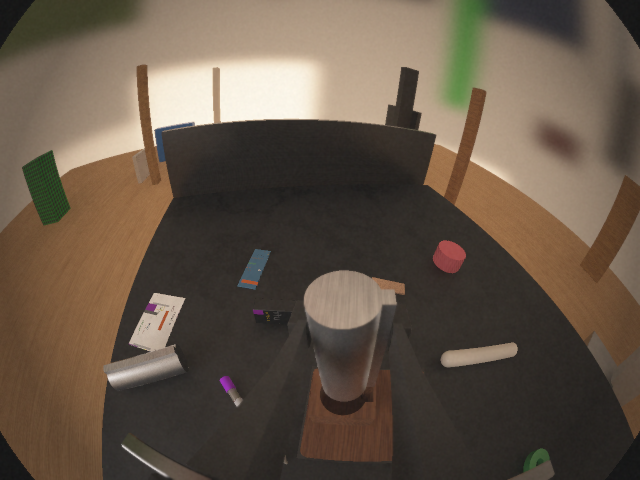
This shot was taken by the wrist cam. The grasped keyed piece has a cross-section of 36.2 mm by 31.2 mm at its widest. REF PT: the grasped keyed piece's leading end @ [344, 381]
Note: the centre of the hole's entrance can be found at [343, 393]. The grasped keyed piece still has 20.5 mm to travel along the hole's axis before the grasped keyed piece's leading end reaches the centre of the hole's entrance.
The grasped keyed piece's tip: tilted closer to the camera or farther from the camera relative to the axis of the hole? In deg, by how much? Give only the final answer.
closer, 2°
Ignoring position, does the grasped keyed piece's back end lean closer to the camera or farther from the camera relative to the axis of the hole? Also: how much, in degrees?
farther, 2°
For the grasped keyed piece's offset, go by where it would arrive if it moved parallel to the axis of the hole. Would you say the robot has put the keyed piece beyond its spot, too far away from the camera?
Yes
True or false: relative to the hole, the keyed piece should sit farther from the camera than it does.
False
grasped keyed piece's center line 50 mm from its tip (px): [344, 346]
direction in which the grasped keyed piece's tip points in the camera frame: [0.08, 0.83, 0.55]
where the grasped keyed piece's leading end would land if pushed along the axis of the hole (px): [344, 389]
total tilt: 3°
